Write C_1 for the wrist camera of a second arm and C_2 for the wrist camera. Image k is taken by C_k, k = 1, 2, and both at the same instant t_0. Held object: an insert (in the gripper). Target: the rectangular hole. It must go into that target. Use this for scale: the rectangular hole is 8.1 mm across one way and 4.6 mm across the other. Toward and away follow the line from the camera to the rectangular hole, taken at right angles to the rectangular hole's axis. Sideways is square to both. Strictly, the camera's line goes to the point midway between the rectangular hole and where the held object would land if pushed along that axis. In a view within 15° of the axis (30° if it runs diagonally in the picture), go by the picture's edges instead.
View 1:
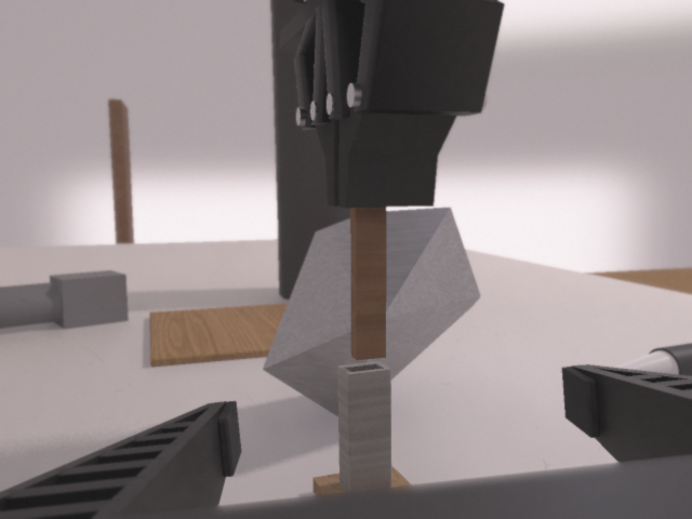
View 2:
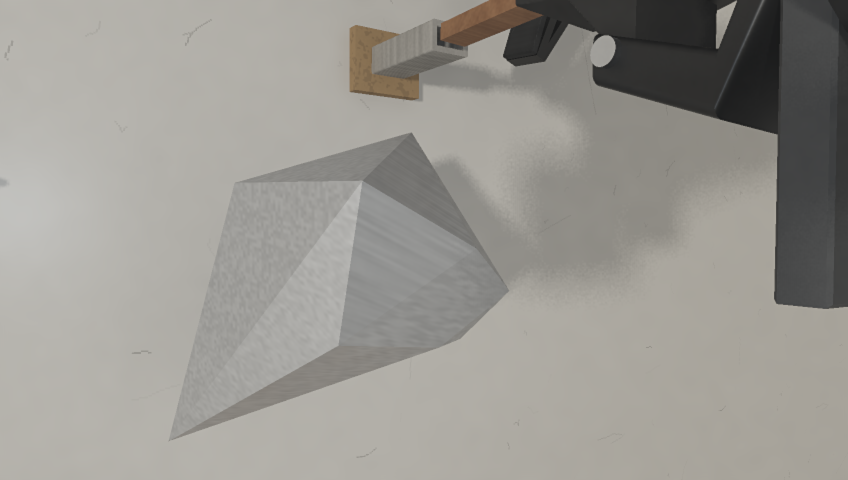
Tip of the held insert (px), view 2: (453, 35)
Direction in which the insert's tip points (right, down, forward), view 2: [-0.57, -0.01, 0.82]
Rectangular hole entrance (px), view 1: (364, 367)
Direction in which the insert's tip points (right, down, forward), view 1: [0.01, 0.99, 0.13]
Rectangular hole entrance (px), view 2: (450, 38)
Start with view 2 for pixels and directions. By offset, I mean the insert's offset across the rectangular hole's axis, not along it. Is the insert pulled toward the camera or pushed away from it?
pulled
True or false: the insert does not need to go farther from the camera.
False
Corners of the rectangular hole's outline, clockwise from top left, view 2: (437, 25), (463, 31), (463, 50), (437, 44)
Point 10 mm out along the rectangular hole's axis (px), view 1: (363, 327)
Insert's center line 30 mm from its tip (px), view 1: (368, 233)
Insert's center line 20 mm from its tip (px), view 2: (509, 10)
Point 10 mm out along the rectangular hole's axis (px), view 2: (476, 28)
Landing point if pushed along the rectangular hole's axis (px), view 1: (368, 366)
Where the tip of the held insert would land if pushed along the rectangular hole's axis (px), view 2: (446, 37)
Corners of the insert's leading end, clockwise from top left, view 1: (351, 355), (380, 353), (386, 357), (356, 360)
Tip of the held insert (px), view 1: (368, 356)
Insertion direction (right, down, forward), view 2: [-0.57, -0.03, 0.82]
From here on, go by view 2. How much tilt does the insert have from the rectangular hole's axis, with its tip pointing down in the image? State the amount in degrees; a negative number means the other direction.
1
